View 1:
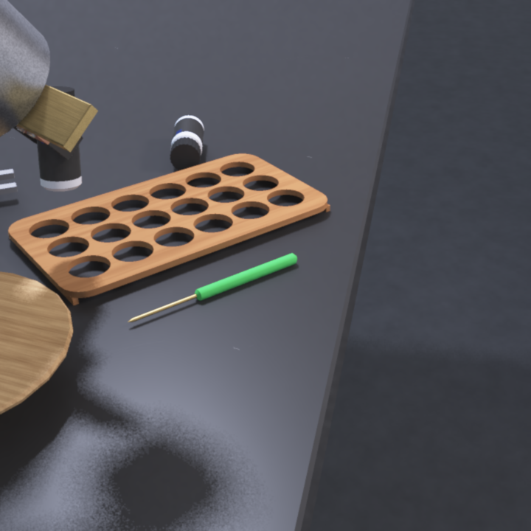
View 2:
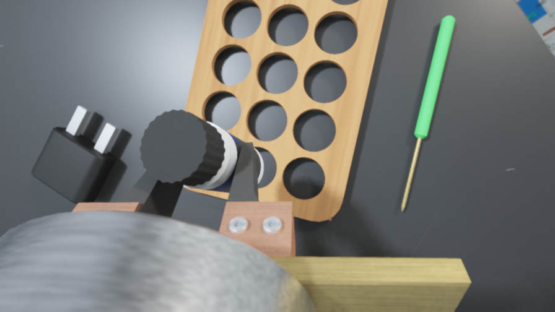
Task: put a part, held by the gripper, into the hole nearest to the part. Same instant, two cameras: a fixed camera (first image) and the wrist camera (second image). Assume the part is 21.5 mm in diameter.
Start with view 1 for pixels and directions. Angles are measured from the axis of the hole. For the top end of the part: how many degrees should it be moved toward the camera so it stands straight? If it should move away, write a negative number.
+9°

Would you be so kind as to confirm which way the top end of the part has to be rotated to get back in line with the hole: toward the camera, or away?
Toward

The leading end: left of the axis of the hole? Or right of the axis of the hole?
Right

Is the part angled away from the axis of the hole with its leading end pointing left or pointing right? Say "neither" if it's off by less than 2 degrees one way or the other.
Left

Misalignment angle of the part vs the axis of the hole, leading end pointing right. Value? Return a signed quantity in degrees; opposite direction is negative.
-5

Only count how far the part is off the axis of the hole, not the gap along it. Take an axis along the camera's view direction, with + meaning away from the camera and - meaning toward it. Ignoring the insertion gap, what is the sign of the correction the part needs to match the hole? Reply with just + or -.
+

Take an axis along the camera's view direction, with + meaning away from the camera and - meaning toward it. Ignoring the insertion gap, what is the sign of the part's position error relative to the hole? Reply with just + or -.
-
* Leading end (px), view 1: (61, 186)
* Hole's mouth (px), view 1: (68, 246)
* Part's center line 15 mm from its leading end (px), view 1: (59, 159)
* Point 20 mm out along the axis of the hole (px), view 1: (63, 215)
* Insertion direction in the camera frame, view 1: [0.02, 0.85, 0.52]
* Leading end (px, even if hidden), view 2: (241, 168)
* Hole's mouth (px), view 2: (256, 167)
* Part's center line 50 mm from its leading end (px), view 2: (176, 146)
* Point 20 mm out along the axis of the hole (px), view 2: (246, 168)
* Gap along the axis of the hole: 38.1 mm
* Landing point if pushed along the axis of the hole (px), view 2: (260, 167)
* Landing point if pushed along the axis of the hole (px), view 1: (71, 247)

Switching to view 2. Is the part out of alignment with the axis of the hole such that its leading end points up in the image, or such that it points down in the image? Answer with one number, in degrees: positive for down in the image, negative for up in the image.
9

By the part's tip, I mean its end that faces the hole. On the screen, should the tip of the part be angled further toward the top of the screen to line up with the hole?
Yes
